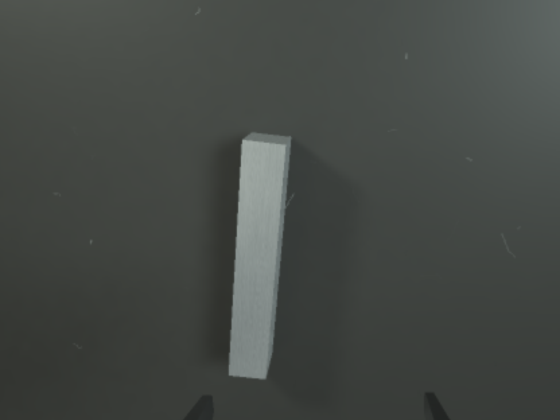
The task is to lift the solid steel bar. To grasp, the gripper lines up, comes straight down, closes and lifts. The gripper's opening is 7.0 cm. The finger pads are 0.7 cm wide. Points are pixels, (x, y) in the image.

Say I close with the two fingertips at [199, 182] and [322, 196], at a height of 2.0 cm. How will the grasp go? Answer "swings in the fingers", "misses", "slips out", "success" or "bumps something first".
swings in the fingers
